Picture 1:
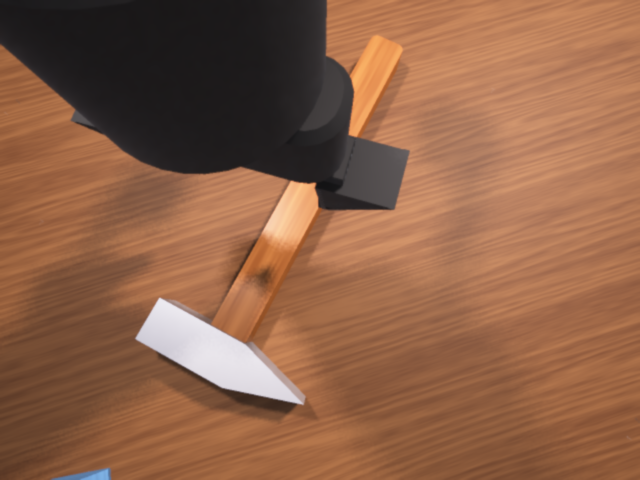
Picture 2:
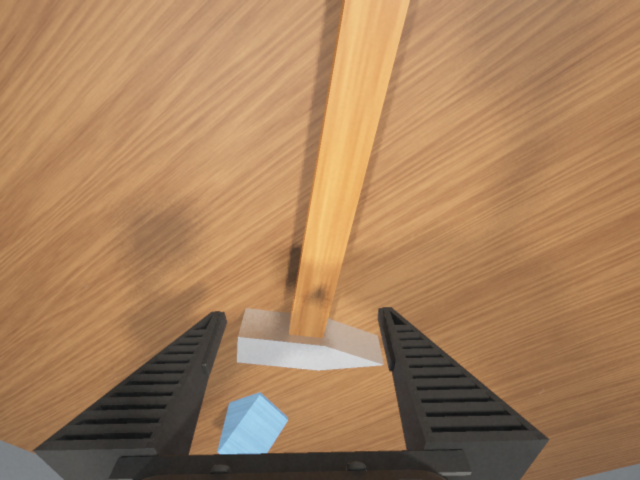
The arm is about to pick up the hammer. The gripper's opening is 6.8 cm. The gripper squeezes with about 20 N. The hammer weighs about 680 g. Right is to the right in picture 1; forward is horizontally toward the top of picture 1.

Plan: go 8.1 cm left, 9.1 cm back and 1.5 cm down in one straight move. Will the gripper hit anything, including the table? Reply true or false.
false
